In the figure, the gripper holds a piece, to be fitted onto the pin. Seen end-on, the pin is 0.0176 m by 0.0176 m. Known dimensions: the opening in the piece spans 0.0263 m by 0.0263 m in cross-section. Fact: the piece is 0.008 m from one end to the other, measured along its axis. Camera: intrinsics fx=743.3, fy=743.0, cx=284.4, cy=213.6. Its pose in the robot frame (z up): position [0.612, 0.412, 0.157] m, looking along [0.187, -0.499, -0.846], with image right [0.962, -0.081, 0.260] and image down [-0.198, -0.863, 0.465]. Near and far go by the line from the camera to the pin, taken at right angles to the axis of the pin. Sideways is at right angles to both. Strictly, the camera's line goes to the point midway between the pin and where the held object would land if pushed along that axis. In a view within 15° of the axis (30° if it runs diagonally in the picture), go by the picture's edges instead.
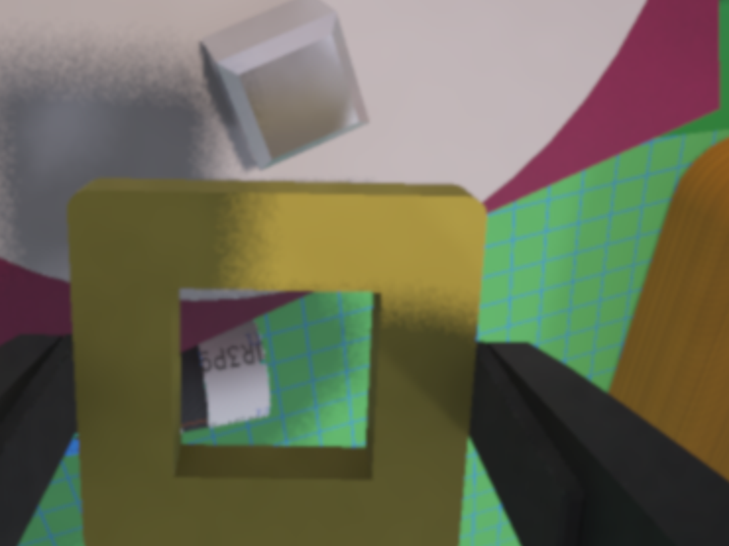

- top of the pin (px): [300, 99]
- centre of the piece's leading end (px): [274, 360]
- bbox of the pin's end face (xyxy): [238, 34, 358, 159]
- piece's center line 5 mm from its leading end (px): [274, 376]
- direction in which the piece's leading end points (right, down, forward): [-0.01, -0.23, 0.97]
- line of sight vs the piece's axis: 24.6 degrees
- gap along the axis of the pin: 1.48 cm
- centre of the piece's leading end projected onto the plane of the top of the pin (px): [251, 300]
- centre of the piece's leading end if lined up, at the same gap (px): [334, 139]
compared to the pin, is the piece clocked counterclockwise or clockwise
clockwise
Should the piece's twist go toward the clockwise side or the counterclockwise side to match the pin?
counterclockwise
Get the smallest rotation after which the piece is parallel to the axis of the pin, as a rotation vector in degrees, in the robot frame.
[17, 13, 0]
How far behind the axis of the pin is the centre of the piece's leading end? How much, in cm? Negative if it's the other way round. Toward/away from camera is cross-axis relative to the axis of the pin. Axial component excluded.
2.63
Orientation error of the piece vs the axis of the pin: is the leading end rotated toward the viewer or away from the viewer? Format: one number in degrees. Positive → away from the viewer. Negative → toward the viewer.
20.2
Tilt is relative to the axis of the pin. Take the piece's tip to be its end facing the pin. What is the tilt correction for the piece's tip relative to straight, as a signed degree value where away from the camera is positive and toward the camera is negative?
-20.2°
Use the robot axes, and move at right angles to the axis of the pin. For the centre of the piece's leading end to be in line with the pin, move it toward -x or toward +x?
+x
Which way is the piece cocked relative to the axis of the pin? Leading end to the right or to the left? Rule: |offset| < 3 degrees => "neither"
right
